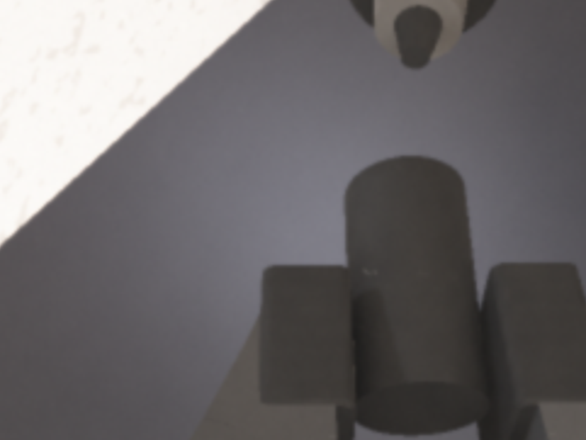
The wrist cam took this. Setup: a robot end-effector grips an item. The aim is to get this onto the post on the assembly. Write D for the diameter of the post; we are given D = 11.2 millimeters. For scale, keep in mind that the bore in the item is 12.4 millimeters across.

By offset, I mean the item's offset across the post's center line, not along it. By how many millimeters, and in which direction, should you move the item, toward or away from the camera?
16 mm toward the camera
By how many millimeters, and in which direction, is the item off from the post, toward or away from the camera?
16 mm away from the camera
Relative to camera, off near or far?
Far
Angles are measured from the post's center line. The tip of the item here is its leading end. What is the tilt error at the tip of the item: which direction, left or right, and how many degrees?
Left, 7°
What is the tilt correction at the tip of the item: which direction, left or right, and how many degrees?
Right, 7°
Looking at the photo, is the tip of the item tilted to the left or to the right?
To the left.
